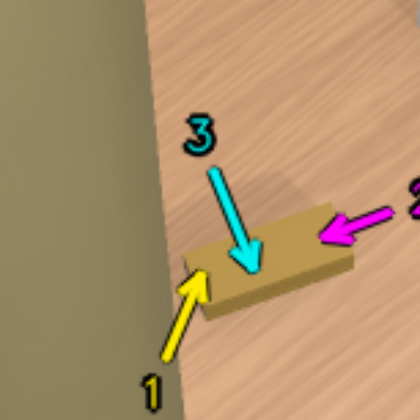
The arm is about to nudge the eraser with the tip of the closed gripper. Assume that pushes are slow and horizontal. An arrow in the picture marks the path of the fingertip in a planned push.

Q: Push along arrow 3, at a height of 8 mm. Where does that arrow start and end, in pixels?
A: From (213, 171) to (253, 268)

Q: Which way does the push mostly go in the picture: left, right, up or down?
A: down

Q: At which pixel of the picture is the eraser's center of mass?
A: (268, 261)

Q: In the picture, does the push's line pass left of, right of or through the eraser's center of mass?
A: Left of it

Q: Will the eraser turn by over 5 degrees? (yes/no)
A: yes
